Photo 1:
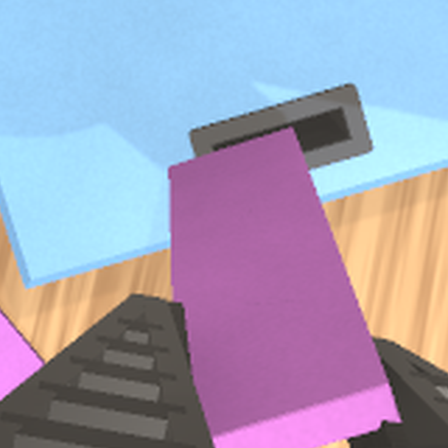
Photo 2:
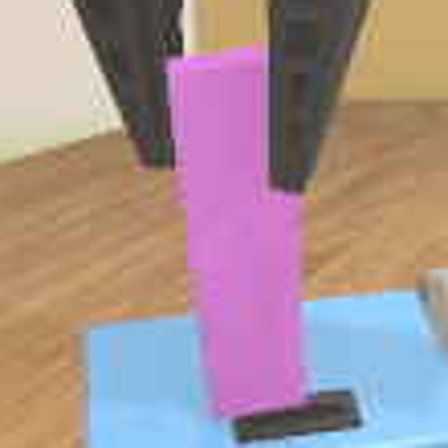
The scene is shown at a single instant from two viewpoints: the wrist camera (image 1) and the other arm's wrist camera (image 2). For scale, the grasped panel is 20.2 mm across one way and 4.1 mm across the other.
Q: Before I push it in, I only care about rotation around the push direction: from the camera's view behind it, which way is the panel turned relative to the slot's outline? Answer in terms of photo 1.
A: Counterclockwise
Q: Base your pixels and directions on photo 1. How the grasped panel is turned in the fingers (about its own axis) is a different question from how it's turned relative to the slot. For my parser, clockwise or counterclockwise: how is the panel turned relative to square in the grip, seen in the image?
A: counterclockwise
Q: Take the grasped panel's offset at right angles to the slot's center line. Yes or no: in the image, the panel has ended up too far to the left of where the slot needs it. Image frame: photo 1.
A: Yes
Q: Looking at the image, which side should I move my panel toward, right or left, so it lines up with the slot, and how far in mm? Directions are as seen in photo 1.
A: Right, 7.7 mm
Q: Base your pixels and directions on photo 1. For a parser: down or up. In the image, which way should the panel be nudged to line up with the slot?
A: up
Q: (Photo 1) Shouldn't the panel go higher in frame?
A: Yes
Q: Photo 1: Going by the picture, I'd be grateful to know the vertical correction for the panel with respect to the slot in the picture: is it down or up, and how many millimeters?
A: Up, 2.0 mm
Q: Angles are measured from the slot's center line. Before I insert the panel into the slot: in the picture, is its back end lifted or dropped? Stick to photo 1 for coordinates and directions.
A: Dropped
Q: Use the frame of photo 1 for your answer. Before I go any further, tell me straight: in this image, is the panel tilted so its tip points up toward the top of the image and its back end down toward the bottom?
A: Yes
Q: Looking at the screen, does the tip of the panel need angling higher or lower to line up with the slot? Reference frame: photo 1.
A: Lower
